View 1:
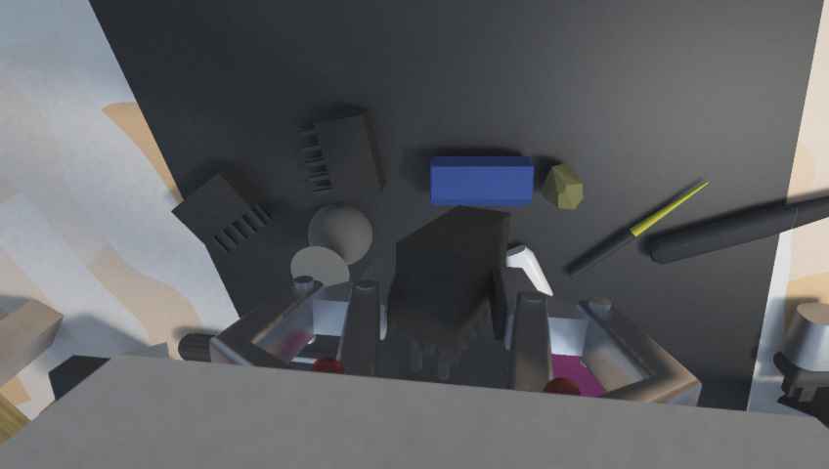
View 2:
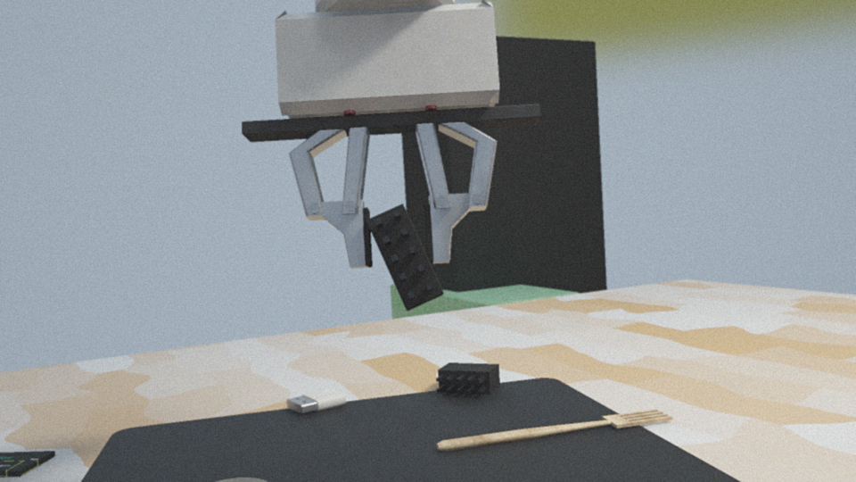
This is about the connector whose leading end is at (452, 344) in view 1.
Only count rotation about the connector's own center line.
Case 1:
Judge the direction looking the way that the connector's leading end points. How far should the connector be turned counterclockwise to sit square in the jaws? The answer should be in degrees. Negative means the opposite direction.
+21.1
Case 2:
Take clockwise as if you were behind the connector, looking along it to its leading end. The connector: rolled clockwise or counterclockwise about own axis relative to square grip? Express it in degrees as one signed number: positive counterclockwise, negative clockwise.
-21.1
